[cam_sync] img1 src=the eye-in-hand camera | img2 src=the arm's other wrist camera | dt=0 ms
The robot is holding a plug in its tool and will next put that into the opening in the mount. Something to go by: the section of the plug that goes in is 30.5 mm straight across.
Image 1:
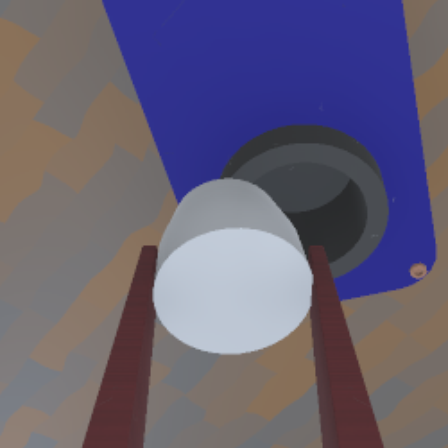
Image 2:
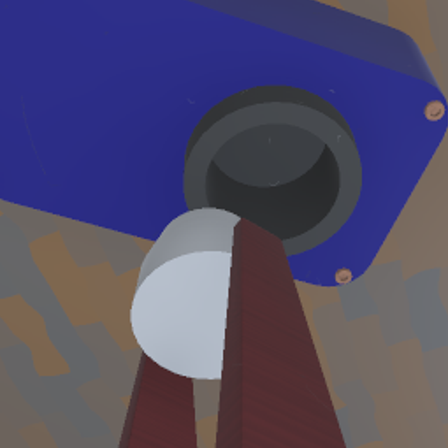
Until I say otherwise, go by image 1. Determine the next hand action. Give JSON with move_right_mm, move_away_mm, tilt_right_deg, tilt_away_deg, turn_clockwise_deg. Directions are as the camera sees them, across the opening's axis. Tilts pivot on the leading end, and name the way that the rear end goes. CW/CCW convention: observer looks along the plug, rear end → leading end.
{"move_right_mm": 17.7, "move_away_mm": 7.1, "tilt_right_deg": -4, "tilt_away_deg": 1, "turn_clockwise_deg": 0}
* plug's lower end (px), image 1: (226, 223)
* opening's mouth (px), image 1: (302, 218)
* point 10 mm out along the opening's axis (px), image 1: (304, 243)
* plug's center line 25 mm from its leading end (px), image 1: (233, 293)
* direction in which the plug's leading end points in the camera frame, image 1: [-0.07, -0.62, 0.78]
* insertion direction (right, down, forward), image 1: [0.00, -0.64, 0.77]
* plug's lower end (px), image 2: (208, 253)
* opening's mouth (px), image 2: (272, 185)
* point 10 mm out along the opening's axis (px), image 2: (275, 209)
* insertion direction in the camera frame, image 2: [0.00, -0.64, 0.77]
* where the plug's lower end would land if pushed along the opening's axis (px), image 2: (208, 228)
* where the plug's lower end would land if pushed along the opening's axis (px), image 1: (226, 198)
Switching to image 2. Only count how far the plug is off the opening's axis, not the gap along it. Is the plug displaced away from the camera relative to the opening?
Yes
